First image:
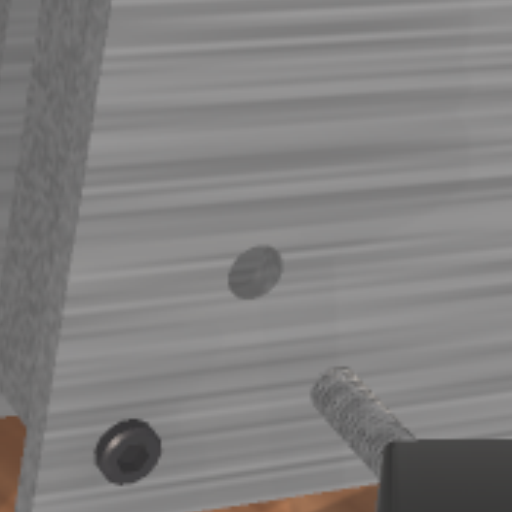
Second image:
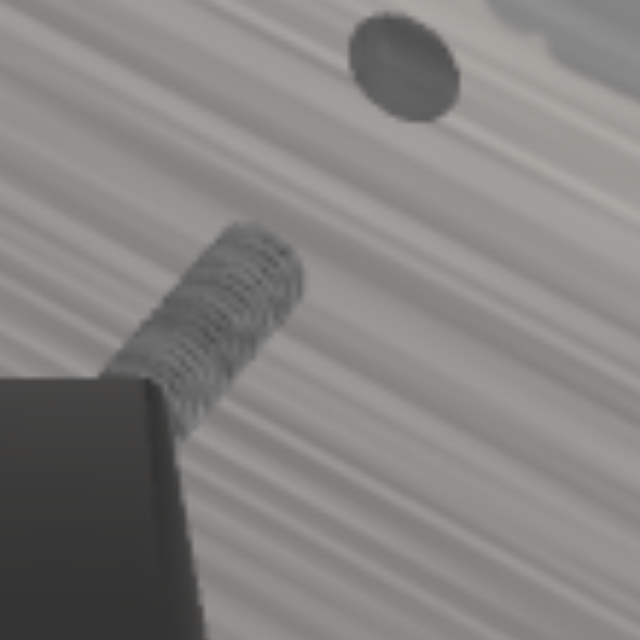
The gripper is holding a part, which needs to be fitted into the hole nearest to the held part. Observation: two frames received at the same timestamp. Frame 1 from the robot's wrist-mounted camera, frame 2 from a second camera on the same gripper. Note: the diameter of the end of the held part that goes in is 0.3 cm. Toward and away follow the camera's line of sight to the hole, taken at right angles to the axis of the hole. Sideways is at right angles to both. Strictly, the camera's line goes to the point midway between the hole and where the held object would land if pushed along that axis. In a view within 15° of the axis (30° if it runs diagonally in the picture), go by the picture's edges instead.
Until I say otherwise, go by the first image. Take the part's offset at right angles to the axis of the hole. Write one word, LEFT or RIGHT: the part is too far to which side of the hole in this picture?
LEFT

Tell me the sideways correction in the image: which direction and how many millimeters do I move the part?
Right, 1.2 mm

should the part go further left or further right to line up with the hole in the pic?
further right
